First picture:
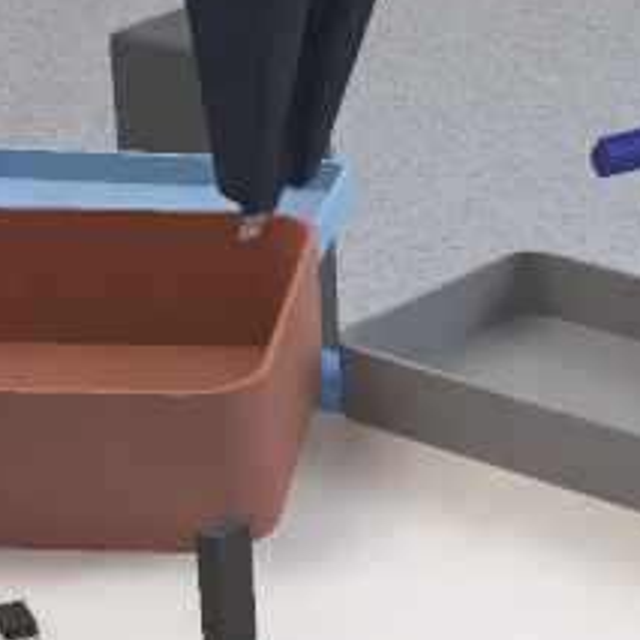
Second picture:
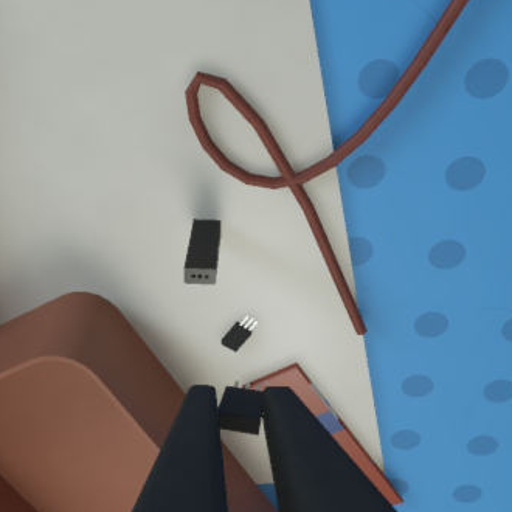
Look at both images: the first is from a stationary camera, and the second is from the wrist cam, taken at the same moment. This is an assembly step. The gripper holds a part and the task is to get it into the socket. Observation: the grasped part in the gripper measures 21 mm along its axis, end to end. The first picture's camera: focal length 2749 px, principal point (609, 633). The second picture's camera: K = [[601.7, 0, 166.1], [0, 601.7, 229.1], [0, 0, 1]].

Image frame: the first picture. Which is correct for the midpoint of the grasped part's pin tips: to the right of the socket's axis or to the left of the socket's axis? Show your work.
Tip at (247, 237), socket at (222, 526)
Gap along the axis ≈ 85.4 mm
Pushed straight in, it lands at (267, 586)
Its miss has a component of 41.1 px right
Scale that way ≈ 4.26 px/mm
Offset = 41.1 / 4.26 = 9.6 mm
So: right
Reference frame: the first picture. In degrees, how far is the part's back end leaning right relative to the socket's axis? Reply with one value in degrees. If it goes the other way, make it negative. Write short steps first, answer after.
Tip at (247, 237)
10 mm back along its center line: (261, 198)
If it were straight, that would be at (245, 193)
The difference has a component of 16.2 px right
At about 4.69 px/mm, that's 16.2 / 4.69 = 3.5 mm
Its back end leans asin(3.5 / 10) = 20° that way, so its tip points left
So: 20
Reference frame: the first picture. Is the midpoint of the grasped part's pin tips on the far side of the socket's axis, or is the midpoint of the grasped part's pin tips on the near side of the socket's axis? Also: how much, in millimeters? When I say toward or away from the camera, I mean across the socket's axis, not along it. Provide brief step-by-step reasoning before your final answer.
The first picture: tip at (247, 237), socket at (222, 526)
The second picture: tip at (247, 384), socket at (199, 276)
Let g be the gap along the axis, d the offset away from the first picture's camera, and s the offset to the right in the first picture
s ≈ 9.6 mm
In the first picture it looks 62.2 mm out along the axis: 0.9 g + 0.44 d = 62.2
In the second picture it looks 14.8 mm across the axis (right is positive): -0.67 d - 0.74 s = 14.8
Solving: g = 85.1 mm, d = -32.7 mm
So: near side, 32.7 mm
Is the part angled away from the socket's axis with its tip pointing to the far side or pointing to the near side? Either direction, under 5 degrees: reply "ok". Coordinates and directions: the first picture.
far side
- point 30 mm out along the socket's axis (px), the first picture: (215, 412)
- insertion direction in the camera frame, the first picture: [-0.01, 0.88, 0.48]
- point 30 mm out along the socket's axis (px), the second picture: (192, 326)
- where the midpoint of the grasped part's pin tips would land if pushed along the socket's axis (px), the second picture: (251, 211)
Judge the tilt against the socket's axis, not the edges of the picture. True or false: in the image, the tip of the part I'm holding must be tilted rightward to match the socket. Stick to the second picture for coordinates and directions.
False
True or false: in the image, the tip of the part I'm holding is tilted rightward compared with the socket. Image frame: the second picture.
True
